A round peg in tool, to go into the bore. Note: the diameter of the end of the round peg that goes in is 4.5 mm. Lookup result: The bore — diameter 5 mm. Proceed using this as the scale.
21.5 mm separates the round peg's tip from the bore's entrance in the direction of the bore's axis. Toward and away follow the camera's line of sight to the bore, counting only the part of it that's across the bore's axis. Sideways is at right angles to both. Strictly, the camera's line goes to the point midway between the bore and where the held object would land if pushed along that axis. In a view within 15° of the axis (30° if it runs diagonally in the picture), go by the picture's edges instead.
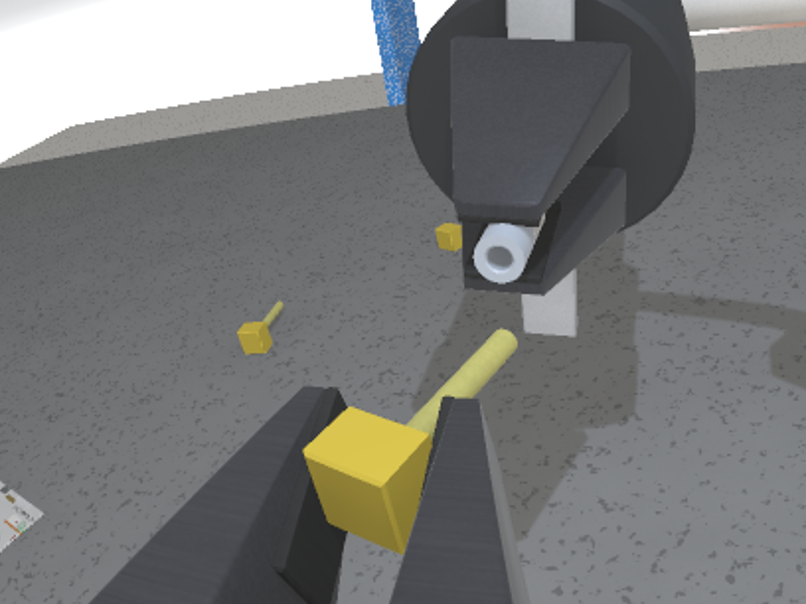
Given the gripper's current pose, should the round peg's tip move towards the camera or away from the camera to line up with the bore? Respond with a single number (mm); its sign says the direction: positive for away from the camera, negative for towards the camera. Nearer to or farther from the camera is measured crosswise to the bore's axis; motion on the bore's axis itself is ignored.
-1.5
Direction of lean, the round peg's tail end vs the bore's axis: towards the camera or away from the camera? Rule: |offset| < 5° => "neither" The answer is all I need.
away
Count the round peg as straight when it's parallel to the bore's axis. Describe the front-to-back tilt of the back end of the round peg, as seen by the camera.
Leaning away from the camera
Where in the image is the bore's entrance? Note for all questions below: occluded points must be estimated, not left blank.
[498, 259]
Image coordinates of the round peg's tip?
[505, 340]
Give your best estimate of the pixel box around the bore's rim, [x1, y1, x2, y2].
[486, 247, 511, 271]
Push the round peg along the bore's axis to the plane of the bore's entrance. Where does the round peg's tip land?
[529, 280]
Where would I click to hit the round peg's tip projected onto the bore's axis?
[470, 316]
